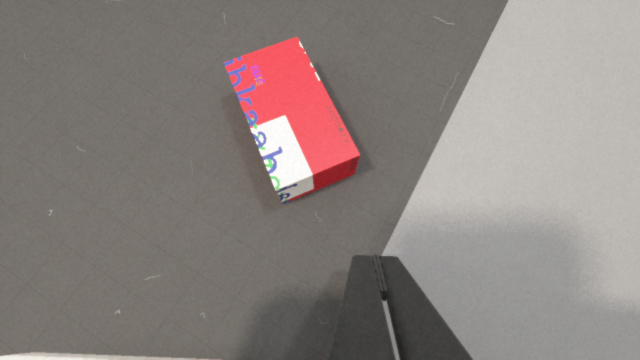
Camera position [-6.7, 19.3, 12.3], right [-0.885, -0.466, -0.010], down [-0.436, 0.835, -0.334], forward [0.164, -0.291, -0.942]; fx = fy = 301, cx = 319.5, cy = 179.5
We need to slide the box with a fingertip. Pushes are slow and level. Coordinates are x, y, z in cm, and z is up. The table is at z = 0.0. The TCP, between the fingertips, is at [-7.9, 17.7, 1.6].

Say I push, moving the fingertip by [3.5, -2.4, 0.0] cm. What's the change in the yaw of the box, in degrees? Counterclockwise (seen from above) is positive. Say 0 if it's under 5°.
0
